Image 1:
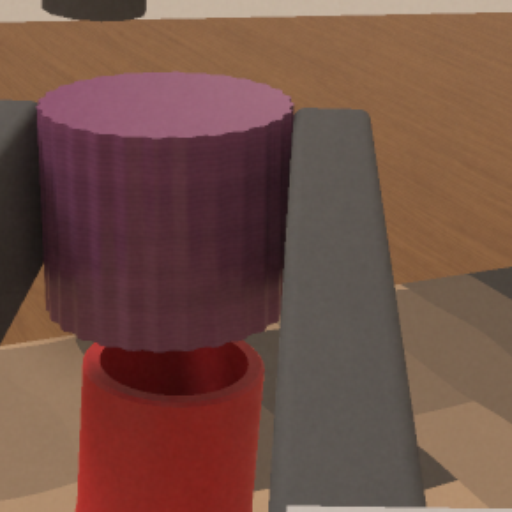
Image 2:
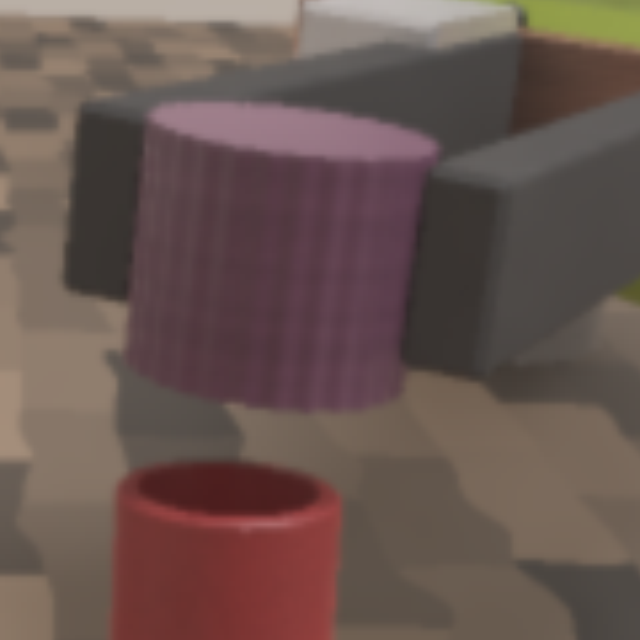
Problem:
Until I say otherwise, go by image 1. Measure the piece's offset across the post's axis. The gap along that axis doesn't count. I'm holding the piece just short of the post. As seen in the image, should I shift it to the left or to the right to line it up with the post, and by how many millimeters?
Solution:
To the right, 1.0 mm
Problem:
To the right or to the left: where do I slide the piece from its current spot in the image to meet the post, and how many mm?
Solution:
To the right, 1.0 mm
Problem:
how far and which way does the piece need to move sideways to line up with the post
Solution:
1.0 mm right
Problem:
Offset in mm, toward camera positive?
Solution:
5.4 mm
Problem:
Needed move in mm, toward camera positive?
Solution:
-5.4 mm
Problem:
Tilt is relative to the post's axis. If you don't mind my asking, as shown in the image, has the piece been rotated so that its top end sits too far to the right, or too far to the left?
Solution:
Its top end sits 4° too far to the left.
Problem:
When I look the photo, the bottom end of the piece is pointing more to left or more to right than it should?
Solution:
right
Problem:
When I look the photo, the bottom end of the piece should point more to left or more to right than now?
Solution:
left
